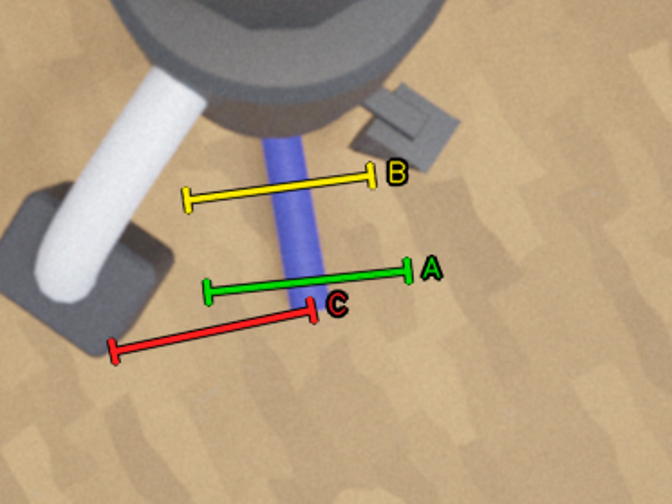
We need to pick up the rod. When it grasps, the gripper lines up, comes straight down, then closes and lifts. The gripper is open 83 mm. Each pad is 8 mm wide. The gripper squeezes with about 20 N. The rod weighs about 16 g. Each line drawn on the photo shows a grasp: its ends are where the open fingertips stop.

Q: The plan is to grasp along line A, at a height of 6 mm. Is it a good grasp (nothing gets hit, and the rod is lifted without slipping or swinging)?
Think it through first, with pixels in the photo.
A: Open fingertips: [207, 292] and [407, 270]
Way in: clear.
The fingers overlap it by 11 mm from their tips.
Width at the pads: 17 mm
Once gripped, the pads press on it head-on.
Weight: about 16 g
Center of mass: [293, 211], 29 mm horizontally from the middle of where it's gripped
The pads can hold that.
Answer: Yes
